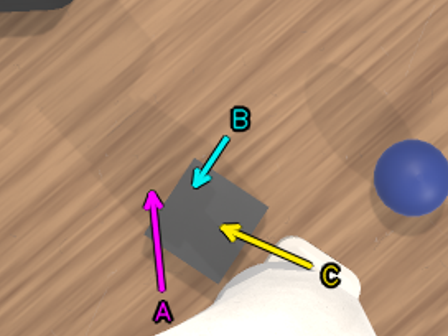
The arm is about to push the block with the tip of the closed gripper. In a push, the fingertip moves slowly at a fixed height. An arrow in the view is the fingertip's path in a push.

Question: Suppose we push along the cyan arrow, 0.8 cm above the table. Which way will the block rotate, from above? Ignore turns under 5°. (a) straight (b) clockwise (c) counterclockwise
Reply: c

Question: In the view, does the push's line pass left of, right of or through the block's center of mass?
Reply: Left of it
